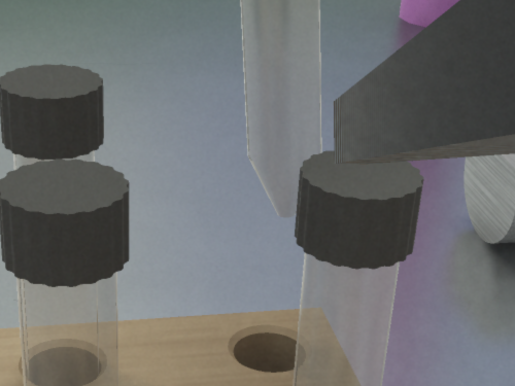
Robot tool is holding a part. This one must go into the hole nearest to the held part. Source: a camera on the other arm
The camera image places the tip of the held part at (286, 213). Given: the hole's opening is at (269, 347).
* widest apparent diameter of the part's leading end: 18 px
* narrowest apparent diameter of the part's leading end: 7 px
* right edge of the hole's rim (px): (306, 350)
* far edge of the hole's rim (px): (271, 328)
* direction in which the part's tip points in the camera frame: [0.05, 0.89, 0.45]
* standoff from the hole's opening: 27 mm
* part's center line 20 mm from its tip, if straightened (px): (294, 111)
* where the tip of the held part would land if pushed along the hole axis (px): (276, 334)
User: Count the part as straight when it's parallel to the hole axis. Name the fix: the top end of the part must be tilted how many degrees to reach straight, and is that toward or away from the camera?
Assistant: 2 degrees toward the camera
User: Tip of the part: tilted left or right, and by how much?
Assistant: Right by 6°
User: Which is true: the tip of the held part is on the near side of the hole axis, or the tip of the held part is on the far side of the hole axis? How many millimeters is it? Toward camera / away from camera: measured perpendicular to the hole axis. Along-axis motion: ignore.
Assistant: 5 mm to the far side
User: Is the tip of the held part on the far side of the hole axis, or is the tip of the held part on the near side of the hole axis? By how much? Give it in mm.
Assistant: 5 mm to the far side
